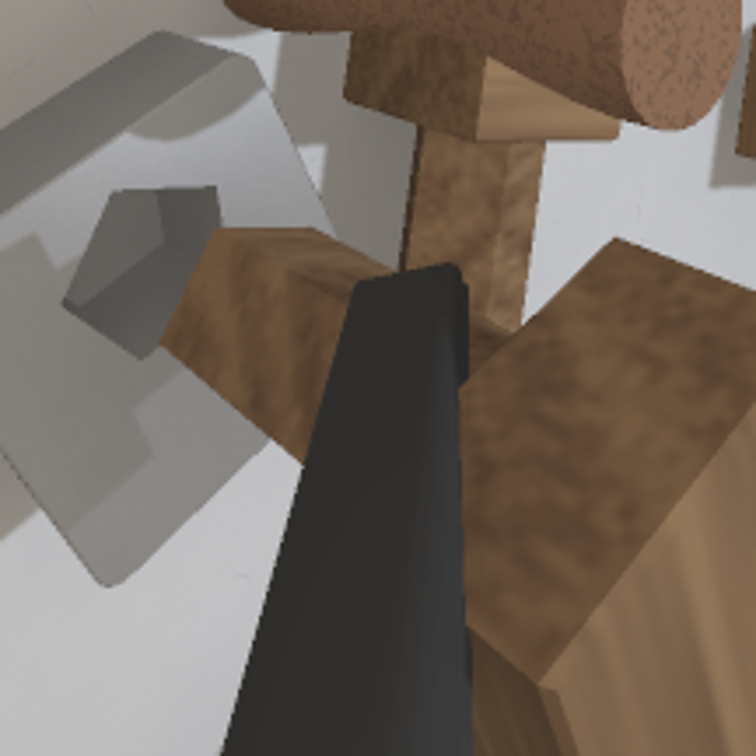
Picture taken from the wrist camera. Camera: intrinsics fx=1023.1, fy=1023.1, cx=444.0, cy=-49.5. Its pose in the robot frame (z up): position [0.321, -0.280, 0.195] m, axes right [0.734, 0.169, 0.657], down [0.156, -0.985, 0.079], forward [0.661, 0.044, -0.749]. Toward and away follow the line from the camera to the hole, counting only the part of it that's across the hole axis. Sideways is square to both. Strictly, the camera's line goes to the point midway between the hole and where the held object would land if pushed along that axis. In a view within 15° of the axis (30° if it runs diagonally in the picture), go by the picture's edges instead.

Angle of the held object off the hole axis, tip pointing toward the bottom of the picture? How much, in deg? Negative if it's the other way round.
-1
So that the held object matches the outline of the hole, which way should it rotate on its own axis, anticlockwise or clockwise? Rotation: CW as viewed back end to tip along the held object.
Anticlockwise
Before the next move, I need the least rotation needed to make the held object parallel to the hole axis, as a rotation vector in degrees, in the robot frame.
[-1, -1, 0]
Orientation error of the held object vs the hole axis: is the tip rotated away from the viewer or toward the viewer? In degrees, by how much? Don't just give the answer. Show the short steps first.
If it were straight, the held object would be seen about 38° from end-on
It's seen about 39° from end-on
Its back end leans 39 - 38 = 1° away from the viewer, so its tip points toward the viewer
Final answer: Toward, 1°
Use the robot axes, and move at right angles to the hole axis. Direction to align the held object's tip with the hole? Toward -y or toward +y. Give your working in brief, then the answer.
Move toward the bottom of the picture ≈ 3.1 mm, along [-0.51, -0.86, 0.00]
Move away from the viewer ≈ -9.8 mm, along [0.86, -0.51, 0.00]
y: 3.1 × -0.86 + -9.8 × -0.51 = 2.3 mm
Final answer: +y
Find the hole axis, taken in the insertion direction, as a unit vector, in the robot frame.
[0.00, 0.00, -1.00]
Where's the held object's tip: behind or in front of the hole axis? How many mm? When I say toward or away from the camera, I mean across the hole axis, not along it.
Behind, 9.8 mm
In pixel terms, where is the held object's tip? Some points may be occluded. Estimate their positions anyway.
(245, 302)
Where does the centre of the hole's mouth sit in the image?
(155, 265)
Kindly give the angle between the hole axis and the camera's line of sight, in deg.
33°
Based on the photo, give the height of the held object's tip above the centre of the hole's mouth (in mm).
14.7 mm
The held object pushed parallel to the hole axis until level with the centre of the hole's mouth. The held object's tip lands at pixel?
(204, 275)
